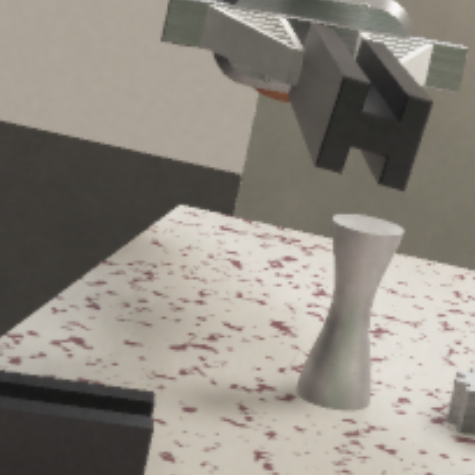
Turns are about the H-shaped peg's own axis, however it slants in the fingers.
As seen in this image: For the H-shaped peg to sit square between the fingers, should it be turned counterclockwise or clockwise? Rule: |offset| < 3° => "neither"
Counterclockwise
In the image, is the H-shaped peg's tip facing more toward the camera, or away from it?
Toward
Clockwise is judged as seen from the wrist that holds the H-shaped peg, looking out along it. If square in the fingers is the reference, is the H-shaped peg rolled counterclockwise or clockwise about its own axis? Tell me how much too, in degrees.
Counterclockwise, 6°
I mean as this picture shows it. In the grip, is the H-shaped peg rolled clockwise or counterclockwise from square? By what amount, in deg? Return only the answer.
Clockwise, 6°
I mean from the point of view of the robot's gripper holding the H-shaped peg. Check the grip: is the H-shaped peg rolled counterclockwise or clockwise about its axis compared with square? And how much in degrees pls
Counterclockwise, 6°
